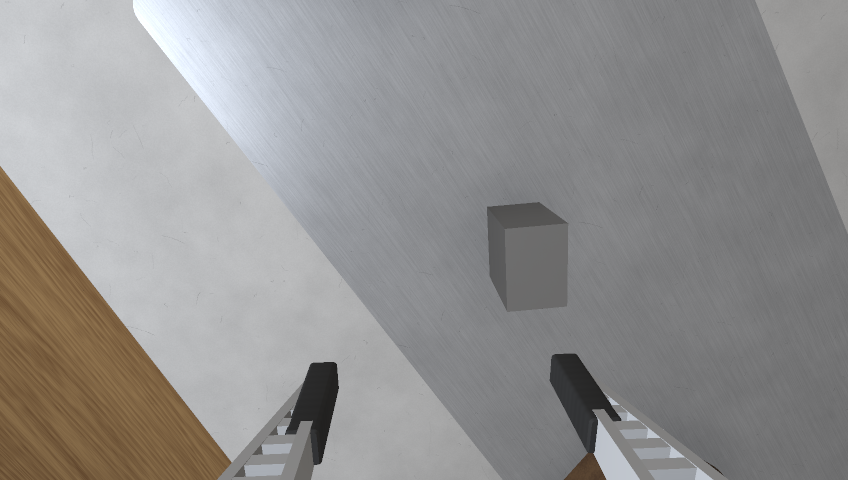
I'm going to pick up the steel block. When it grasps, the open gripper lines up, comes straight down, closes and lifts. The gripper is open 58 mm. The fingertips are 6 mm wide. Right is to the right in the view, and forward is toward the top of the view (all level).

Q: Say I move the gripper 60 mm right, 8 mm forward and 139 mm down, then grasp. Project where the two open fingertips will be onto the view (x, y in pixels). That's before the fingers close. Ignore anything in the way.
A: (478, 219) and (579, 216)

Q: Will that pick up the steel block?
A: Yes.

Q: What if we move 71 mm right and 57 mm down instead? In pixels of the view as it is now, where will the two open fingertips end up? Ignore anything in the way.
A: (537, 289) and (680, 284)
